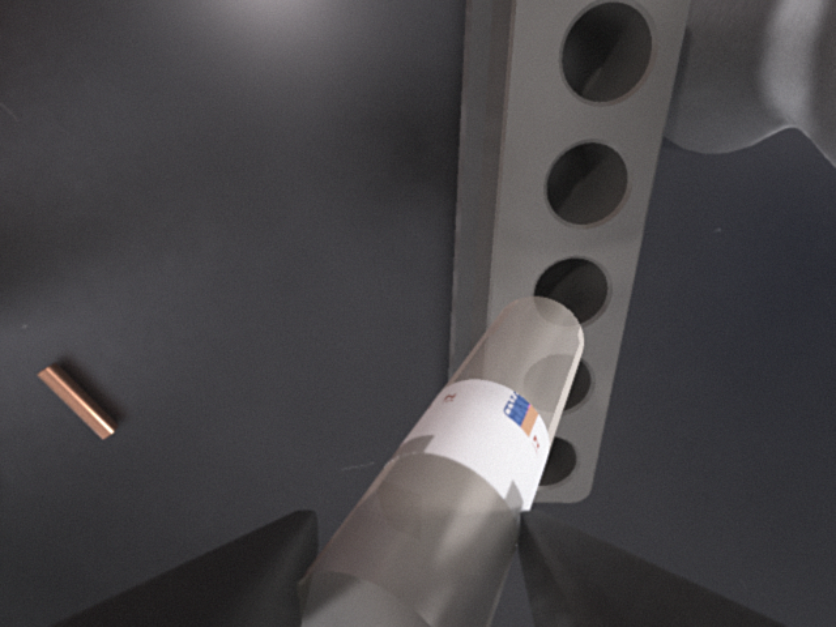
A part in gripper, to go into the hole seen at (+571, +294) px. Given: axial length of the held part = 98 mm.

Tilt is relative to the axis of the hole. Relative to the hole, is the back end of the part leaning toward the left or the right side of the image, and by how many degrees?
Toward the left side, 25 degrees

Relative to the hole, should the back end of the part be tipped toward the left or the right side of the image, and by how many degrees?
Toward the right side, 25 degrees

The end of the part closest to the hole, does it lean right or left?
It leans right.

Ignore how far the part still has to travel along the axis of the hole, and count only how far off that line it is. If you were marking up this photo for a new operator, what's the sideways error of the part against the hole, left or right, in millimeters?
Left, 20.2 mm

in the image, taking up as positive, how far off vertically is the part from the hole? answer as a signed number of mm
+0.9 mm

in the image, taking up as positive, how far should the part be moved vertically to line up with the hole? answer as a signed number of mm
-0.9 mm
